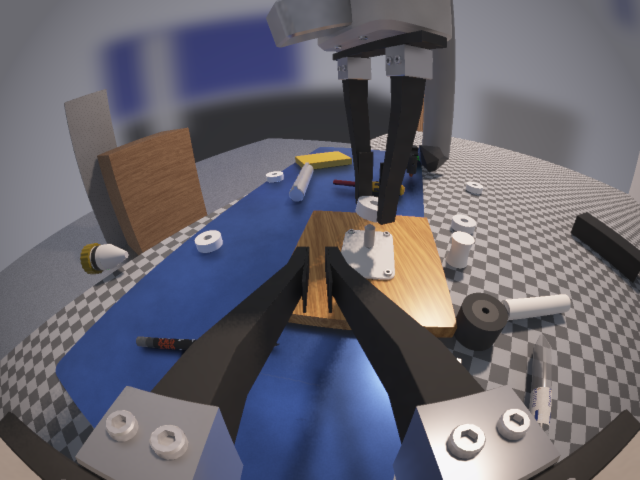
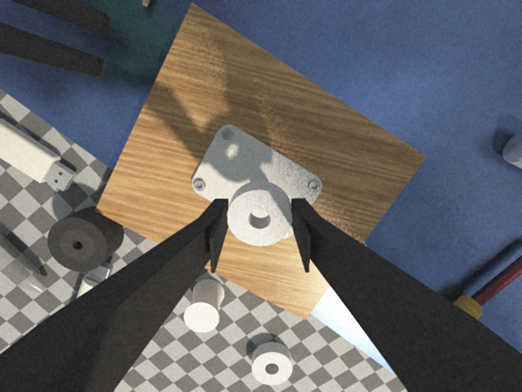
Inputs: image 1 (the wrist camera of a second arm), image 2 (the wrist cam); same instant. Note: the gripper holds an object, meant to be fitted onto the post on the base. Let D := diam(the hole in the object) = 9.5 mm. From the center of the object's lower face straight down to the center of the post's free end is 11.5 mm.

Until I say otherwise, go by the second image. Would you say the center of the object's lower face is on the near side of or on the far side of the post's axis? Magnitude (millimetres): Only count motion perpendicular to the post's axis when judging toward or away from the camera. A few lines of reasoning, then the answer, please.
The second image: leading end at (260, 208), post at (267, 201)
The first image: leading end at (373, 214), post at (370, 225)
Let g be the gap along the axis, d the offset away from the second image's camera, and s the offset to the right in the second image
s ≈ -3.4 mm
In the second image it looks 2.8 mm out along the axis: 0.28 g + 0.96 d + 0.04 s = 2.8
In the first image it looks 8.6 mm out along the axis: 0.87 g + 0.27 d + 0.4 s = 8.6
Solving: g = 11.5 mm, d = -0.3 mm
Answer: Near side, 0.3 mm

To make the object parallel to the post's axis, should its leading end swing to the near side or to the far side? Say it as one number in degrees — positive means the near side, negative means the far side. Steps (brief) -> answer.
If it were straight, the object would be seen about 18° from end-on
It's seen about 29° from end-on
Its tail end leans 29 - 18 = 11° to the far side, so its leading end points to the near side
Answer: -11

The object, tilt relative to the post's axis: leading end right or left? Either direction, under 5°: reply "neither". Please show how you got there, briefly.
Leading end at (260, 208)
10 mm back along its center line: (259, 220)
If it were straight, that would be at (260, 215)
The difference has a component of 1.4 px left
At about 2.41 px/mm, that's 1.4 / 2.41 = 0.6 mm
Its tail end leans asin(0.6 / 10) = 3° that way, so its leading end points right
Answer: neither
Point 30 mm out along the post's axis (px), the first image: (372, 190)
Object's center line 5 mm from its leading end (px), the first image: (374, 208)
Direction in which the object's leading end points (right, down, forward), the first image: [-0.16, 0.84, 0.52]
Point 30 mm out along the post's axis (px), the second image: (269, 223)
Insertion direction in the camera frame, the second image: [0.00, -0.26, 0.97]
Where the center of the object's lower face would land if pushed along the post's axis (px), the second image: (260, 201)
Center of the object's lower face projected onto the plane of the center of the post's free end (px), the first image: (372, 227)
